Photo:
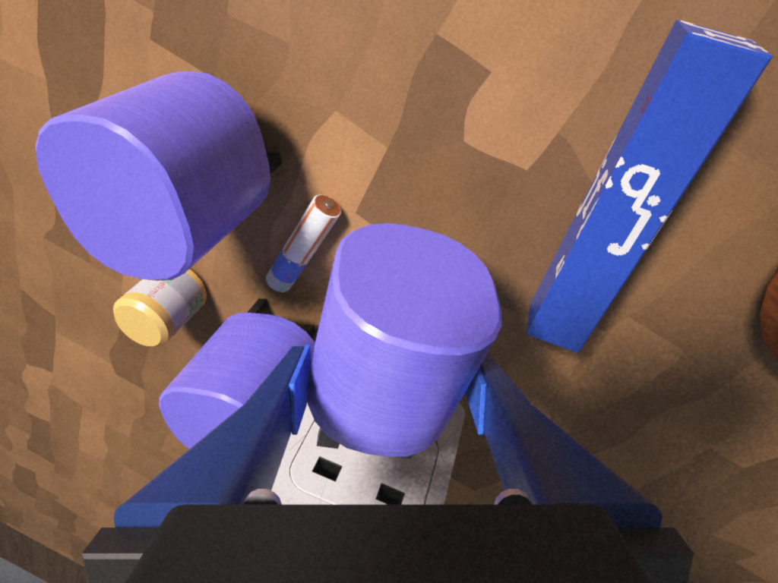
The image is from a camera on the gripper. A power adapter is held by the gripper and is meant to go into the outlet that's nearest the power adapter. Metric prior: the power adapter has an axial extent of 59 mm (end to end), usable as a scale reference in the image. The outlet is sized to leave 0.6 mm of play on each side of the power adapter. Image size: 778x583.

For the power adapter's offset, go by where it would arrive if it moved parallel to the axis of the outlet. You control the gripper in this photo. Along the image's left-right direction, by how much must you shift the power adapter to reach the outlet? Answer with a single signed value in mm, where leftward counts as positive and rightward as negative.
-5.2 mm
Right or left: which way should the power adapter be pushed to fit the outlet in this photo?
It should be pushed to the right.
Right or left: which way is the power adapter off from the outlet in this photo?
It's off to the left.
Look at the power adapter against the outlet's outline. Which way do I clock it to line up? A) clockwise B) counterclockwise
A
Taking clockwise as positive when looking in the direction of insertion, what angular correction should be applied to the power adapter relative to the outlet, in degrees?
18°
